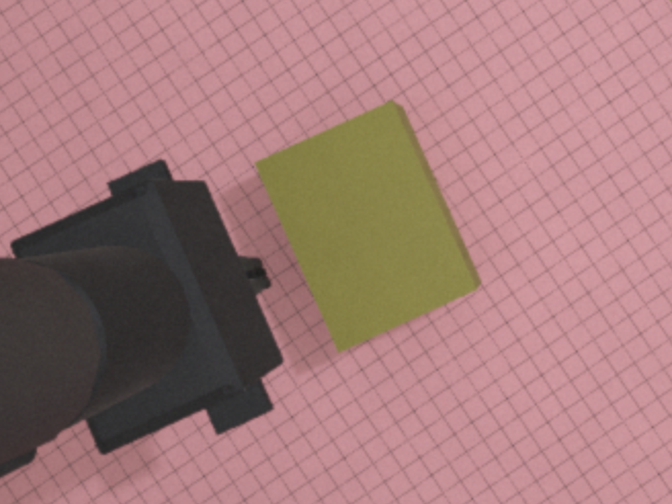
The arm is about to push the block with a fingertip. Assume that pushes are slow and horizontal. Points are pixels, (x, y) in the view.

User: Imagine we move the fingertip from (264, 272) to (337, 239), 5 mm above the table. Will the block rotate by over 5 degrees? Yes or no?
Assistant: No
